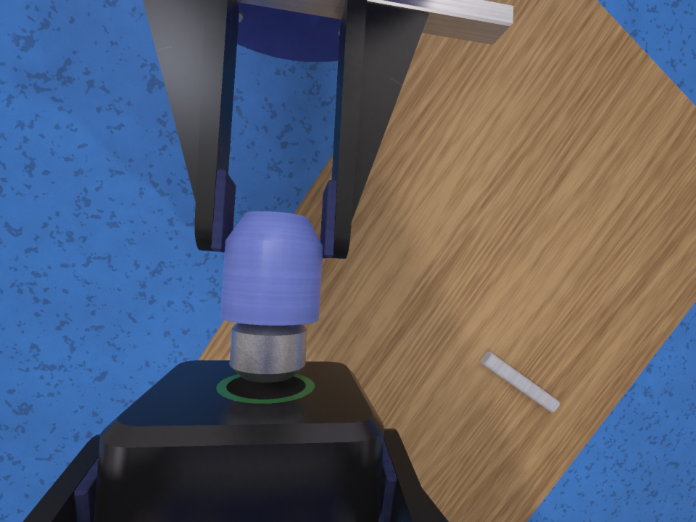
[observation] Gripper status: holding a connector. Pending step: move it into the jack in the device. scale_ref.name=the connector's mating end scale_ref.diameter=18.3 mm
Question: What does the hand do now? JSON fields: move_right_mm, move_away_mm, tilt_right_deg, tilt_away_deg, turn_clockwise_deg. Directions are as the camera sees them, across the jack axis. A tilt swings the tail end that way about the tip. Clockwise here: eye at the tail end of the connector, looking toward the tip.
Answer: {"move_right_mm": 0.0, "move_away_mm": 0.0, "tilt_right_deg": 0, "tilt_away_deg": 0, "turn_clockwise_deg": 0}
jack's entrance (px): (267, 385)
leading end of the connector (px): (267, 374)
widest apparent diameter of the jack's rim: 79 px
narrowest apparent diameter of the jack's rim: 26 px
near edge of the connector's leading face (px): (267, 382)
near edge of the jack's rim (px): (266, 399)
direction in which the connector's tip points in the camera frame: [-0.05, 1.00, -0.04]
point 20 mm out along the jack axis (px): (271, 304)
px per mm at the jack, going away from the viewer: 1.4
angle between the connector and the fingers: 0.0°
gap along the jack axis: 2.7 mm
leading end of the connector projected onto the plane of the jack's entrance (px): (267, 385)
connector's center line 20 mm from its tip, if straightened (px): (272, 293)
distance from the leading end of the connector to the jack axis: 0.0 mm
